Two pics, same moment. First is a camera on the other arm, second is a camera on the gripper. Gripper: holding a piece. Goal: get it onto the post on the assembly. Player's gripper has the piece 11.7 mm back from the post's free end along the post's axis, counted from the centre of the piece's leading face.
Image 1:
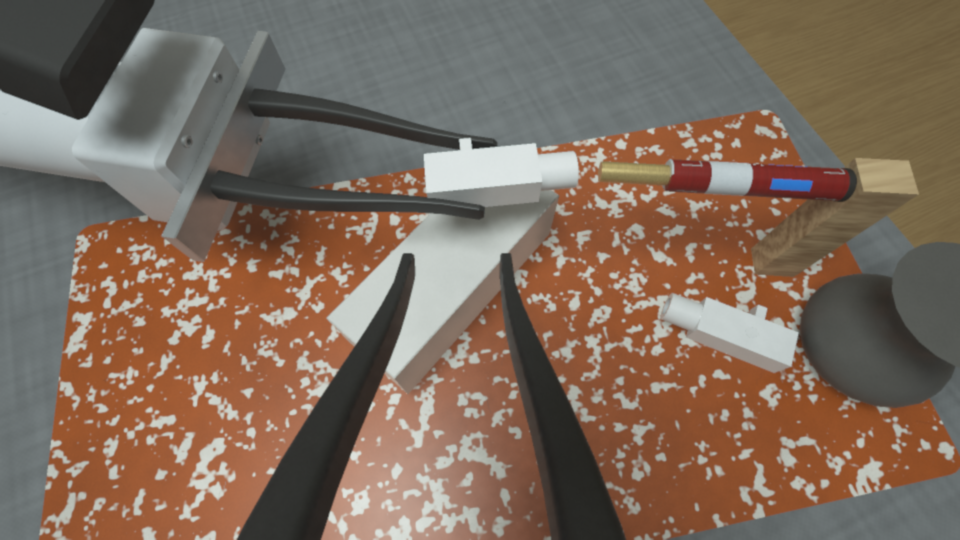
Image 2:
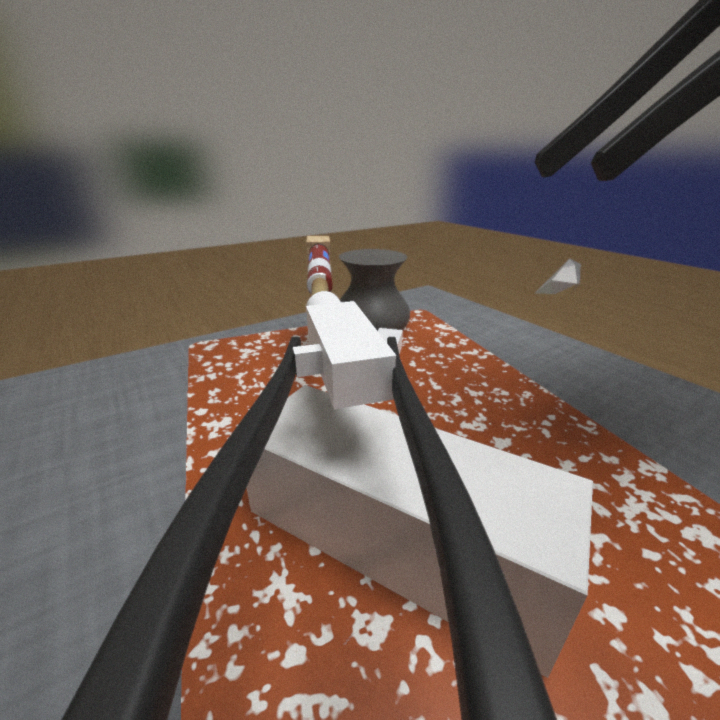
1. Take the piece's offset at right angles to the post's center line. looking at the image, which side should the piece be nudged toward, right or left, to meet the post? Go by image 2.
left

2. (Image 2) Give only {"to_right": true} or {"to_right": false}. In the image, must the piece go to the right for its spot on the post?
{"to_right": false}

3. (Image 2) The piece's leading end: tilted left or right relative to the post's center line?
Left

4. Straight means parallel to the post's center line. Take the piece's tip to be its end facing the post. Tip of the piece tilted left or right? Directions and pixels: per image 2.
Left

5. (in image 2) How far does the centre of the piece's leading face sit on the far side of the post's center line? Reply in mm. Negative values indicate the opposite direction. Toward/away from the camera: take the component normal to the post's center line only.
-2.4

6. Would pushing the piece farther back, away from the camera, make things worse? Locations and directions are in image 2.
No
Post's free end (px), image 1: (600, 171)
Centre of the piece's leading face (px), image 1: (574, 169)
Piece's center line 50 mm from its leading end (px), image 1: (460, 180)
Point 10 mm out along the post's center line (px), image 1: (577, 170)
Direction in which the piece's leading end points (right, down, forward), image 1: [0.99, -0.10, 0.02]
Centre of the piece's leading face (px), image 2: (323, 308)
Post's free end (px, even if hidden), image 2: (320, 304)
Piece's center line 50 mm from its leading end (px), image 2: (352, 360)
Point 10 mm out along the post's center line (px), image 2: (320, 312)
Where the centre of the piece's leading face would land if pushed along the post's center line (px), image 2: (323, 299)
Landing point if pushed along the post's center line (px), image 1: (601, 171)
